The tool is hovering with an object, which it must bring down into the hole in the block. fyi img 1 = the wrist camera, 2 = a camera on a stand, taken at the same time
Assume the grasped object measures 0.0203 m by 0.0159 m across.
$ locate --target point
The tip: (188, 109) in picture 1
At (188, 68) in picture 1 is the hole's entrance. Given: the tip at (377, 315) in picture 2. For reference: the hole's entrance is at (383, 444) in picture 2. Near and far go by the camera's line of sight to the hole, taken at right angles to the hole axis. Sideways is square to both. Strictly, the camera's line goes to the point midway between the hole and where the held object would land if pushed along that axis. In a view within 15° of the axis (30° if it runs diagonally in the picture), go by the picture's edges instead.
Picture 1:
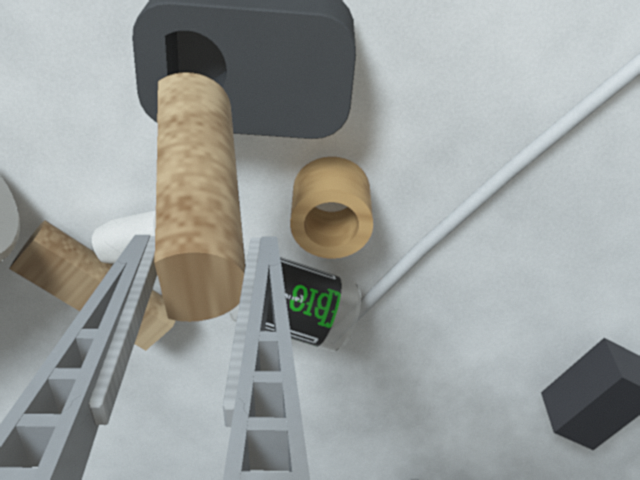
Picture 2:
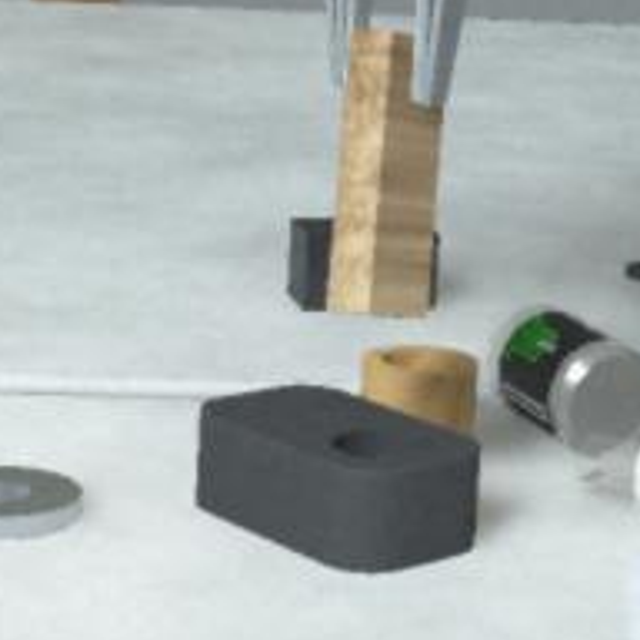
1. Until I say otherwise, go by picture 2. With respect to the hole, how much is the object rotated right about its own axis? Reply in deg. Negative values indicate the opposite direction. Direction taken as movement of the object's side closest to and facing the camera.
4
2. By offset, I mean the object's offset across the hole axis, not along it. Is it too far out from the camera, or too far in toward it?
Too far out from the camera, 3.1 mm.
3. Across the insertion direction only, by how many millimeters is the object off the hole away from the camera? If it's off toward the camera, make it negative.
+3.1 mm
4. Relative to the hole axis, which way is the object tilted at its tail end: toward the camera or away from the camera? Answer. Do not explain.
away
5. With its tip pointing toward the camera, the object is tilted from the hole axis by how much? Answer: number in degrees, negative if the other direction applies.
15
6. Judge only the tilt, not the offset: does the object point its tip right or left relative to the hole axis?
left
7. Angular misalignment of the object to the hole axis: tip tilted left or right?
left
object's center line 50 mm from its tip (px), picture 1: (192, 266)
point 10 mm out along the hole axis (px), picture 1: (182, 82)
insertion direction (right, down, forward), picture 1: [0.01, -0.59, 0.81]
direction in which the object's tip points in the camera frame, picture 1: [-0.15, -0.73, 0.66]
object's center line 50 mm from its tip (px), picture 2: (398, 64)
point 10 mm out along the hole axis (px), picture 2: (386, 395)
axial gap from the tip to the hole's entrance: 25.2 mm
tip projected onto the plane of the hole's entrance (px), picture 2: (370, 439)
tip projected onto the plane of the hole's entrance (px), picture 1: (204, 69)
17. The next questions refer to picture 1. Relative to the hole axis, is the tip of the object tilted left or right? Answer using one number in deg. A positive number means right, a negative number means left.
-13
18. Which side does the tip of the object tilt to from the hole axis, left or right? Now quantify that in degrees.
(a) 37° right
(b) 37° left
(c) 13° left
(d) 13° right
c
